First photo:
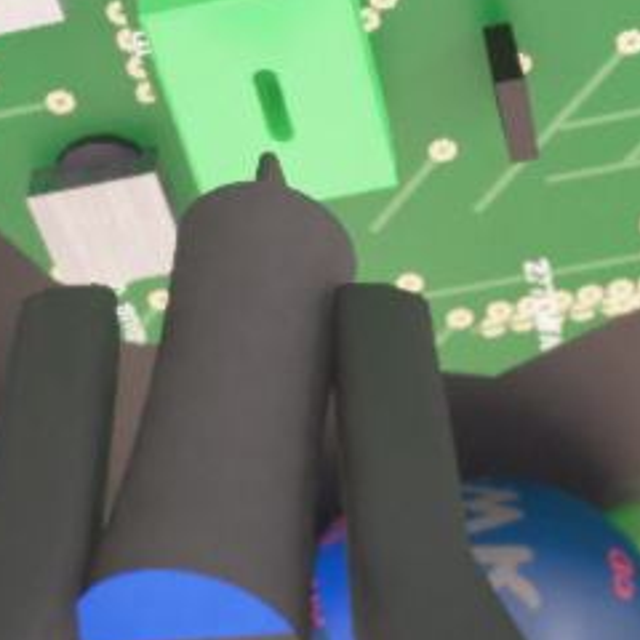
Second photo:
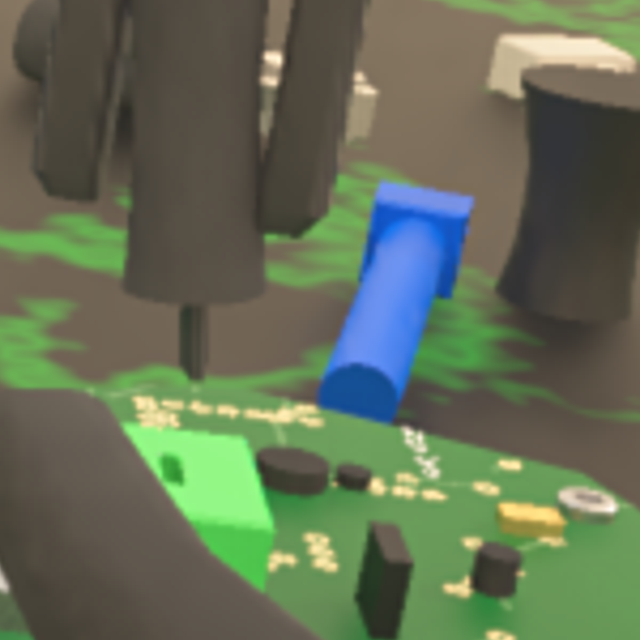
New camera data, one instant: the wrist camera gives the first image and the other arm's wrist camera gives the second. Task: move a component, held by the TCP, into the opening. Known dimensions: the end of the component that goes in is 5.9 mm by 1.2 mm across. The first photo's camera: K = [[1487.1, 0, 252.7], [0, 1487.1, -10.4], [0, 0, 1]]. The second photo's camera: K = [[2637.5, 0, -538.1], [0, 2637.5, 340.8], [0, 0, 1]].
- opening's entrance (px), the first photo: (273, 108)
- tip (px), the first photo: (279, 186)
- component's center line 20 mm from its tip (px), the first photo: (231, 434)
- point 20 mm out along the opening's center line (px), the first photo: (282, 334)
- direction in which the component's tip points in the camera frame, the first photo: [0.14, -0.51, 0.85]
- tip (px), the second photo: (192, 372)
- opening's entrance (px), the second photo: (172, 468)
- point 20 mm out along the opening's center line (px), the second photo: (216, 221)
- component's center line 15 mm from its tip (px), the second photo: (195, 179)
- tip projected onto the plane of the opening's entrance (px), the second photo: (175, 468)
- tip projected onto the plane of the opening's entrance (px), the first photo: (276, 106)

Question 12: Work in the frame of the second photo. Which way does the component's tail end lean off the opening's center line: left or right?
left

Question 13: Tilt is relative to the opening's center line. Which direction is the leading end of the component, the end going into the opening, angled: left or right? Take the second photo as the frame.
right

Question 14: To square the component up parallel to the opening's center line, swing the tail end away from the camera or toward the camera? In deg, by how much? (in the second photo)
4° toward

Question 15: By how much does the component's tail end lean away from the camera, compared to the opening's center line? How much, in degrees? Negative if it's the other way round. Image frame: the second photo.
4

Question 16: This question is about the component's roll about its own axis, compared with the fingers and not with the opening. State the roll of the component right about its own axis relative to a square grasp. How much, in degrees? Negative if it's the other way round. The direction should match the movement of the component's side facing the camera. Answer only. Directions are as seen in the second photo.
17
